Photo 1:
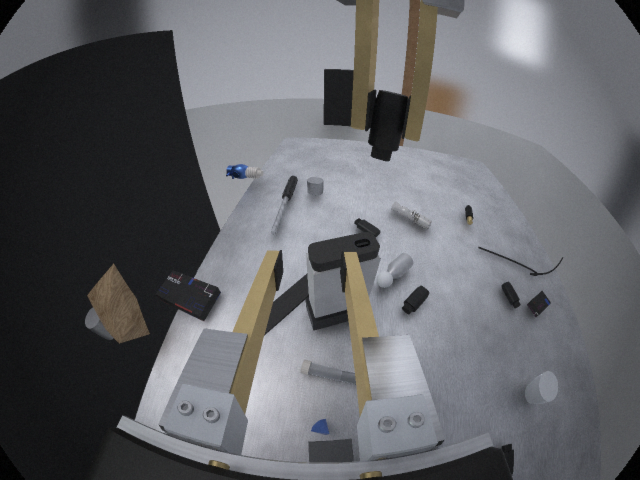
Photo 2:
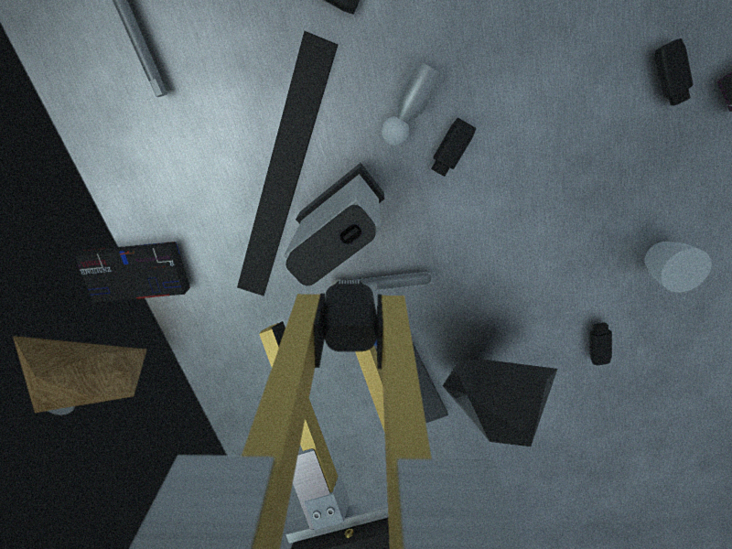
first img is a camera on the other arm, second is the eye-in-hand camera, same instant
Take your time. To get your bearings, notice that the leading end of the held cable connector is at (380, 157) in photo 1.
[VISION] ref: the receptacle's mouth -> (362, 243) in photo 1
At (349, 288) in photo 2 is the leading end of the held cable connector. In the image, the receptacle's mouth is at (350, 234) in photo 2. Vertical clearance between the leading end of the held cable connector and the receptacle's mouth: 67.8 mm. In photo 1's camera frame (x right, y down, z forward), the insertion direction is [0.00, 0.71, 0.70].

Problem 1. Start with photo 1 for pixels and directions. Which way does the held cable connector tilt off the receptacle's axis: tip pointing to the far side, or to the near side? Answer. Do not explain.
near side

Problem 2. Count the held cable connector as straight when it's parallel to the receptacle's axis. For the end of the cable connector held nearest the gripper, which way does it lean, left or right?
right

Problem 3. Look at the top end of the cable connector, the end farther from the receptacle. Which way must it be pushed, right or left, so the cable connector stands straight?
Left

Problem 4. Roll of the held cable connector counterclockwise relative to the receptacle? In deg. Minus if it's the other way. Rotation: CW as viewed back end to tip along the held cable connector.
-39.7

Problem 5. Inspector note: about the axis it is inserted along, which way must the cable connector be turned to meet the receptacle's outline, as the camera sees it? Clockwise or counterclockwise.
counterclockwise

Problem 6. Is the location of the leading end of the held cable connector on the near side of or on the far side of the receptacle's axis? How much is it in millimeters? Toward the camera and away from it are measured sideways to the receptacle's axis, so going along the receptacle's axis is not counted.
1.3 mm to the far side

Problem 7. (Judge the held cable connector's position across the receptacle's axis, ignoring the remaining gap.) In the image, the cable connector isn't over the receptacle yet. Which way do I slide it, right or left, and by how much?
Left, 2.4 mm

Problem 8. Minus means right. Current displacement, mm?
-2.4 mm
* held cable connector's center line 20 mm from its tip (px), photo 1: (387, 124)
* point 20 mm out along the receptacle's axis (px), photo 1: (366, 222)
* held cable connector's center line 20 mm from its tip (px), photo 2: (349, 311)
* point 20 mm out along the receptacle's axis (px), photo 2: (348, 247)
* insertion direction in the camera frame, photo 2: [0.01, -0.41, 0.91]
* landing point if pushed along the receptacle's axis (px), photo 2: (354, 231)
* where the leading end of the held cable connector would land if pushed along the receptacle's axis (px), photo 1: (365, 242)
